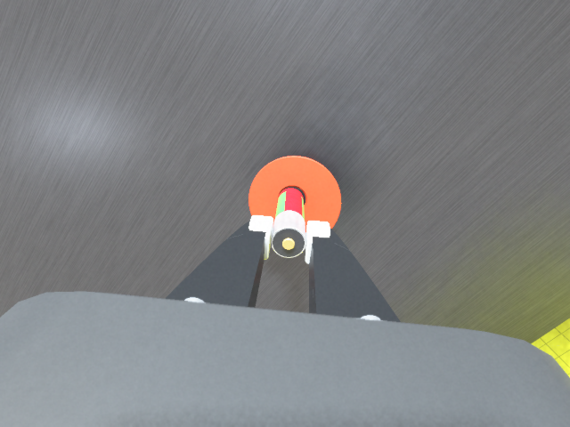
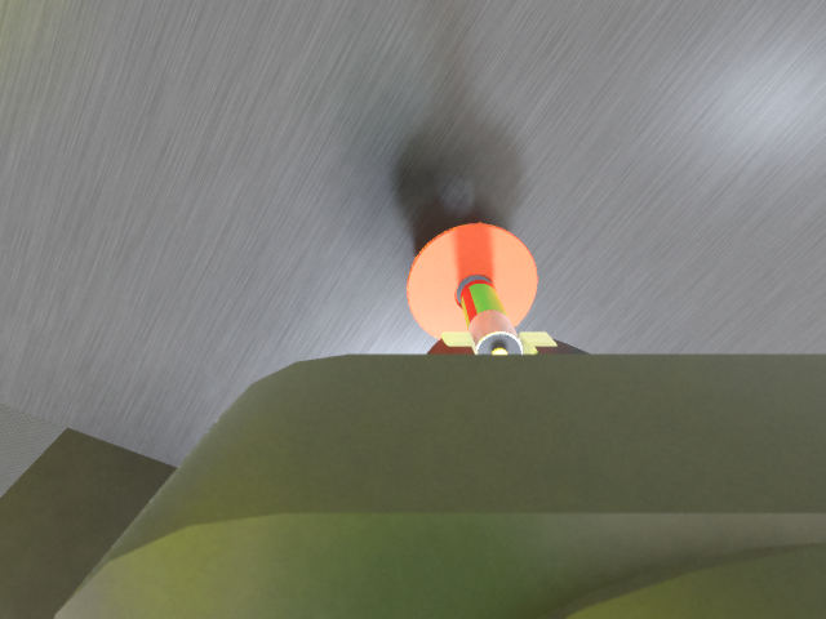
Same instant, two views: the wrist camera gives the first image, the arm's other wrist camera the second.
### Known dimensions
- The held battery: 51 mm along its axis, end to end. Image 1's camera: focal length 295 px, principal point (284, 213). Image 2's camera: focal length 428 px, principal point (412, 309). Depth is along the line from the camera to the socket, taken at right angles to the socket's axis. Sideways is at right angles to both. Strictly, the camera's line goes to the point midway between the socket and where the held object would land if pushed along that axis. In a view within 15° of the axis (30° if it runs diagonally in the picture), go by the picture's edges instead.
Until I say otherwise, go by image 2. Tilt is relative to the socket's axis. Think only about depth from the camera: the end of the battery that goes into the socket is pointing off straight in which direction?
Away from the camera
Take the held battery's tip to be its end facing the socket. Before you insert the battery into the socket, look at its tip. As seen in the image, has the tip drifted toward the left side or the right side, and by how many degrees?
The right side, 2 degrees
